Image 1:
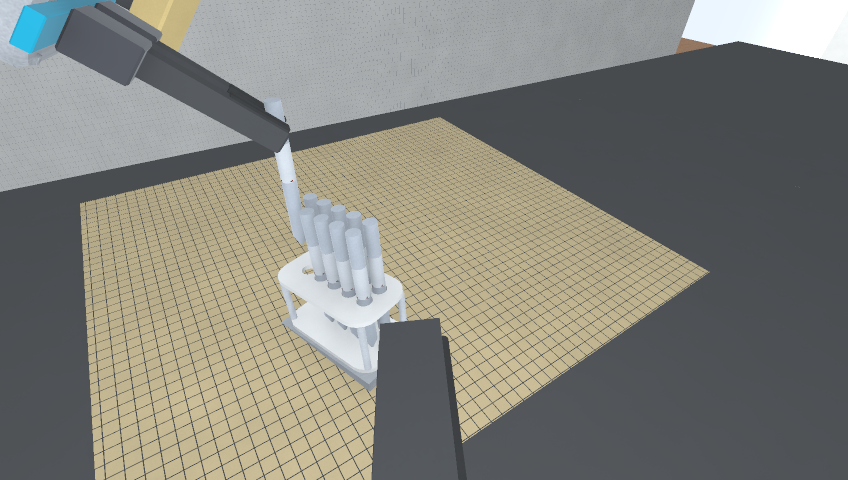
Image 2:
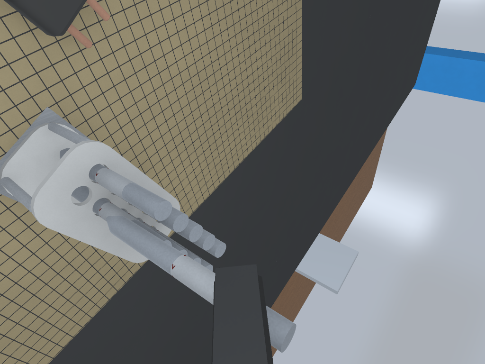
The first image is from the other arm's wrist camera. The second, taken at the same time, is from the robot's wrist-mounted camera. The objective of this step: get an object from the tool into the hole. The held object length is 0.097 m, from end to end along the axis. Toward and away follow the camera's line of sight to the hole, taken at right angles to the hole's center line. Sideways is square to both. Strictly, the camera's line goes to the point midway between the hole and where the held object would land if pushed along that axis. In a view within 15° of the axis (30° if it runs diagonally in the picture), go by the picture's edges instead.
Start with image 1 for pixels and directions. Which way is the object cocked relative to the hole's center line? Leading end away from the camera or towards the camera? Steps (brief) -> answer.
Leading end at (302, 243)
50 mm back along its center line: (288, 177)
If it were straight, that would be at (284, 177)
The difference has a component of 0.9 px towards the camera
At about 0.69 px/mm, that's 0.9 / 0.69 = 1.3 mm
Its rear end leans asin(1.3 / 50) = 1° that way, so its leading end points away from the camera
So: Away

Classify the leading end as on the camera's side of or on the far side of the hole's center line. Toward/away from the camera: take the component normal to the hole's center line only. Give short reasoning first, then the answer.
Image 1: leading end at (302, 243), hole at (309, 269)
Image 2: leading end at (108, 218), hole at (81, 195)
Let g be the gap along the axis, d the offset away from image 1's camera, and s the offset to the right in image 1
s ≈ -0.3 mm
In image 1 it looks 18.2 mm out along the axis: 0.8 g + 0.59 d = 18.2
In image 2 it looks 15.4 mm out along the axis: 0.55 g - 0.76 d + 0.36 s = 15.4
Solving: g = 24.6 mm, d = -2.6 mm
So: Camera's side
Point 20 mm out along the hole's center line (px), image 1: (303, 247)
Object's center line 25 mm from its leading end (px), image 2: (141, 240)
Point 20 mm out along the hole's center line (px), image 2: (102, 210)
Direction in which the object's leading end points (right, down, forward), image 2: [-0.80, -0.32, 0.52]
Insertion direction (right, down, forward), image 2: [-0.77, -0.31, 0.56]
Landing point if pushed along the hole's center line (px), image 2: (83, 200)
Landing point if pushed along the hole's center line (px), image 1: (309, 271)

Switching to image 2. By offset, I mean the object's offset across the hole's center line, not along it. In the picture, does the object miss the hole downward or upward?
It misses downward in the picture.

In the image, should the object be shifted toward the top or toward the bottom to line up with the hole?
Toward the top

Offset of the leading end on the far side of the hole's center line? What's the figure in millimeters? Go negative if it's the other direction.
2.2

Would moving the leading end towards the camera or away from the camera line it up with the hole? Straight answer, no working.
Towards
